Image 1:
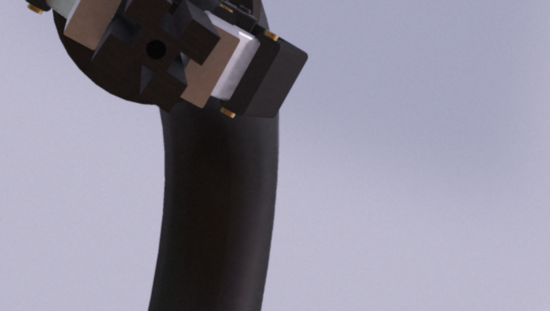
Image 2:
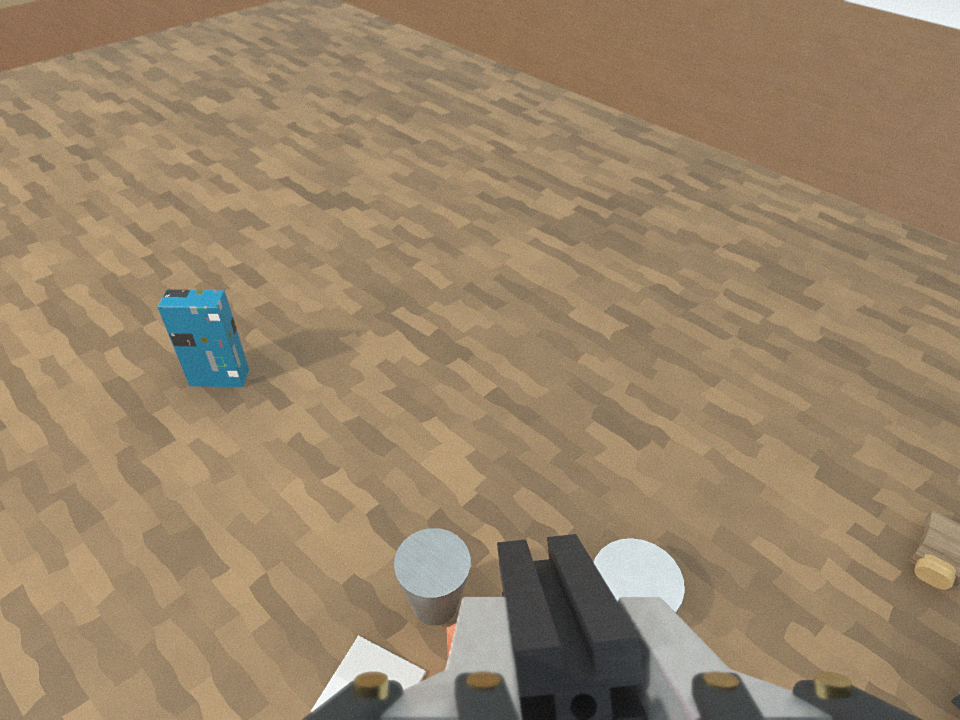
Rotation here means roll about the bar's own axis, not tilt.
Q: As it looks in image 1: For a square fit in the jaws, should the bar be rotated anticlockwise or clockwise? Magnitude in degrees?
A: 6 deg anticlockwise

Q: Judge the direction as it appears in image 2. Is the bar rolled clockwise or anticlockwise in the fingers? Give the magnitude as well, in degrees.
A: 6 deg anticlockwise

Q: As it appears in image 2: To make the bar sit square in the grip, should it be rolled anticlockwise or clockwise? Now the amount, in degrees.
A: 6 deg clockwise
